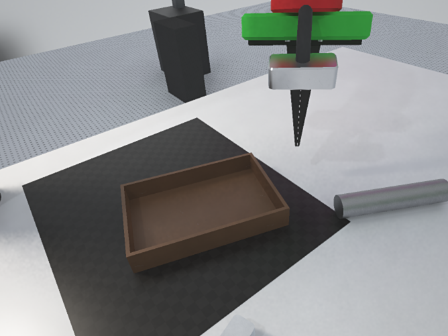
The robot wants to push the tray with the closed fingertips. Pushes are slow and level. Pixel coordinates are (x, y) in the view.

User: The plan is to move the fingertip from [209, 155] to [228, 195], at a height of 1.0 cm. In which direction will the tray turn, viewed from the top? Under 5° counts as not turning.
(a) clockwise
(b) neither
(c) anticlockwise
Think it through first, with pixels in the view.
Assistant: In the view, it goes mostly down.
The center of mass is at [201, 207].
The push's line passes right of the center of mass.
Pushing down, right of the center of mass, turns it clockwise.
Answer: a
